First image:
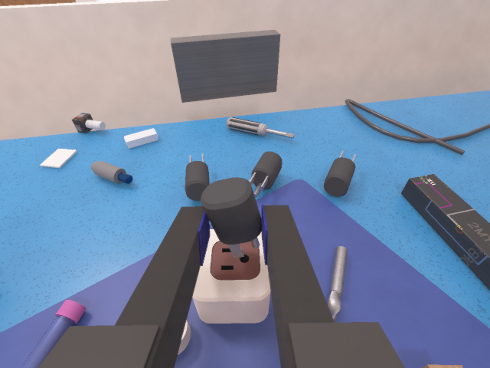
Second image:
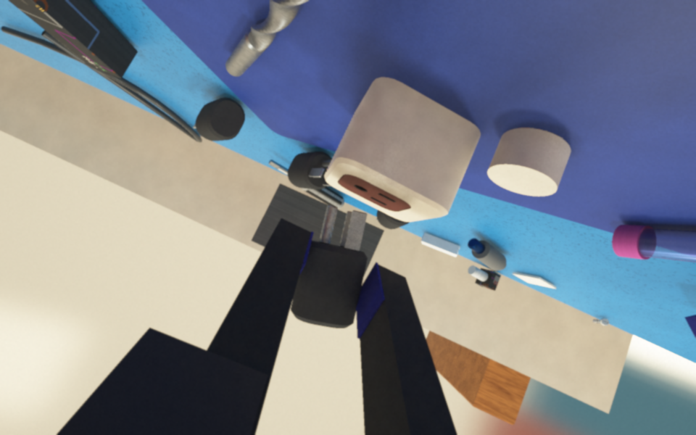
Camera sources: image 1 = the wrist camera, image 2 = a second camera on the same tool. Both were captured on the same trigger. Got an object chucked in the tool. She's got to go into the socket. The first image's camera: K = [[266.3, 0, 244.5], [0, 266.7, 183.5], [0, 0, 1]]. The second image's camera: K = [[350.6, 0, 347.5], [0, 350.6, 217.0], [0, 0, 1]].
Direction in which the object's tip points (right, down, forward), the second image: [0.22, -0.98, 0.05]
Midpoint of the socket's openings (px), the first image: [235, 258]
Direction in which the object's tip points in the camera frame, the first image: [0.24, 0.75, 0.62]
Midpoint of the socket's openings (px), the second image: [372, 194]
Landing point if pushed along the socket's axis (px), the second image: [356, 187]
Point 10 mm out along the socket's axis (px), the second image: [363, 214]
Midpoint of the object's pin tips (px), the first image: [247, 246]
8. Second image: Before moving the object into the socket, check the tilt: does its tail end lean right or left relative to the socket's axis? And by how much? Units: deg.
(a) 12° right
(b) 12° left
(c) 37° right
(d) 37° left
a
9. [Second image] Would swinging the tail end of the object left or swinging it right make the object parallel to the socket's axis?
Left
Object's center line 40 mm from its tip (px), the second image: [325, 299]
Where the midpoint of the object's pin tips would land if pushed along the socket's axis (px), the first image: [247, 256]
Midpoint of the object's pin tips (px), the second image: [345, 209]
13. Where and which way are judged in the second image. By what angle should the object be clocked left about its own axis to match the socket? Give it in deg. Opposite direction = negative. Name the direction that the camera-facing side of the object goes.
0
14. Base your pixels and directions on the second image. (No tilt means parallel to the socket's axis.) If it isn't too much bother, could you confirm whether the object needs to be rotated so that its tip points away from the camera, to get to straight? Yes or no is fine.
Yes
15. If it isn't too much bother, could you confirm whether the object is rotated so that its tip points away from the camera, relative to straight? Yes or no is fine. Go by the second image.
No
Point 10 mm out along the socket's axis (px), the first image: [234, 250]
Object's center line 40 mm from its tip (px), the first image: [229, 202]
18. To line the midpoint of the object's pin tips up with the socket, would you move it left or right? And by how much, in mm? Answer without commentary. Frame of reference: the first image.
Left, 7.8 mm
